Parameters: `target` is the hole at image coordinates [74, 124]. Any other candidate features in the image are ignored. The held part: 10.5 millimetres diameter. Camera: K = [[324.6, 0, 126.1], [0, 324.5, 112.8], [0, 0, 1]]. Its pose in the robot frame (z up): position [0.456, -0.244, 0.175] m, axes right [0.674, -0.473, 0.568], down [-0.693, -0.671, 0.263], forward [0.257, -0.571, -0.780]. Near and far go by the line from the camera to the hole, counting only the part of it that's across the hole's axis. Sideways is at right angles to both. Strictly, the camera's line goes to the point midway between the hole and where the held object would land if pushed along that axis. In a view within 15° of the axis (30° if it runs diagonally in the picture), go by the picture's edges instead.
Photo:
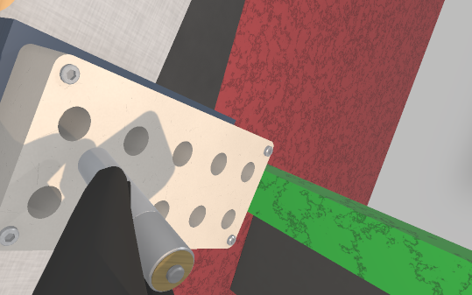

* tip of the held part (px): (93, 162)
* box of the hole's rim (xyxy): [57, 106, 90, 141]
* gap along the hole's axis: 9.3 mm
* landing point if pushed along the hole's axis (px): (80, 151)
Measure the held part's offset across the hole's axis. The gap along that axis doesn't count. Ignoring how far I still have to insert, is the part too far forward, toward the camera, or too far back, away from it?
It's too far back.
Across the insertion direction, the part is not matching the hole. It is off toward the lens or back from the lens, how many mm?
Back from the lens, 7.8 mm.
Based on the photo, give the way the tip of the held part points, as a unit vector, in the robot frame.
[0.17, -0.04, -0.99]
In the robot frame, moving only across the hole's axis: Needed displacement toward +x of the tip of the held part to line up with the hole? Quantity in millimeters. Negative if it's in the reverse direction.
4.6
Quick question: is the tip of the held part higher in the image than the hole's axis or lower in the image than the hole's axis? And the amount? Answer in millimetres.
6.1 mm lower
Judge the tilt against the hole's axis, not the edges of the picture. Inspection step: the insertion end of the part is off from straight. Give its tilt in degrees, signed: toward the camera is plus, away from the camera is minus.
-4°
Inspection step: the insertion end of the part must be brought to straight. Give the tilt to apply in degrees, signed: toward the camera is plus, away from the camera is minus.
4°
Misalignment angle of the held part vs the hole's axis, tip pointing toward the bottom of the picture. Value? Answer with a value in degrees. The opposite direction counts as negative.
-9
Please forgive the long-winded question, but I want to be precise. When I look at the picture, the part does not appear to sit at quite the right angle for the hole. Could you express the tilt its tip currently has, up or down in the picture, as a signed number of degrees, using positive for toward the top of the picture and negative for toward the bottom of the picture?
+9°
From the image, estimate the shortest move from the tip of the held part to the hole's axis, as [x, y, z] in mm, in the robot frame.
[4.6, 8.8, 0.0]
